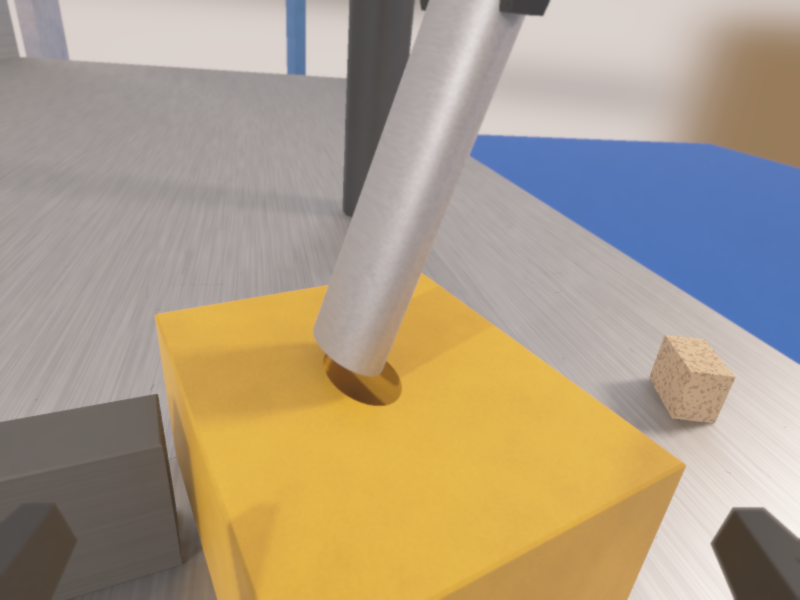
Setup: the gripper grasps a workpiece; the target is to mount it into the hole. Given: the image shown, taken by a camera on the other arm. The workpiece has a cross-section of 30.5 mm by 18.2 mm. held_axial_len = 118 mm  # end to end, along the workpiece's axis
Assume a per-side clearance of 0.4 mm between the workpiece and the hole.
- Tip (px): (347, 347)
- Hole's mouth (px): (361, 372)
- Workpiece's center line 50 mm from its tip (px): (411, 175)
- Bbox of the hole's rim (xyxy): [323, 344, 401, 406]
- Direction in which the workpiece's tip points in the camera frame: [-0.36, 0.89, 0.27]
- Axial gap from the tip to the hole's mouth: 6.5 mm
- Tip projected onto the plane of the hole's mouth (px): (346, 366)
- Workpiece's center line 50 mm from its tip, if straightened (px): (354, 167)
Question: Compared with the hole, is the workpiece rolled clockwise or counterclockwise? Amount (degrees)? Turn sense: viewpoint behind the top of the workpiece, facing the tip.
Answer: Clockwise, 4°
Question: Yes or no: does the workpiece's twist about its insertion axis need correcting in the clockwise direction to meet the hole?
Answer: No
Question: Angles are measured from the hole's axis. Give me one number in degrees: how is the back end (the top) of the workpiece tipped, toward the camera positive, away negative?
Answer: -9°
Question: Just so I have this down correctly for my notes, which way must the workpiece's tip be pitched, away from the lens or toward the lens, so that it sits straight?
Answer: Away
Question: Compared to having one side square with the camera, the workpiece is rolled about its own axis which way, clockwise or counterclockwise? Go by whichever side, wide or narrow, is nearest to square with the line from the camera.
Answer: Counterclockwise
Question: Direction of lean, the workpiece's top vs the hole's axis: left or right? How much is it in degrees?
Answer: Right, 17°
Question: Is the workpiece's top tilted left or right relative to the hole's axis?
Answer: Right
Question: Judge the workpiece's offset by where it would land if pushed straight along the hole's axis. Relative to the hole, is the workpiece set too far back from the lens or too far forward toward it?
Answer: Too far back from the lens, 2.9 mm.
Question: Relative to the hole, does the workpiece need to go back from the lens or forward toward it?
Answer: Forward toward the lens, 2.9 mm.
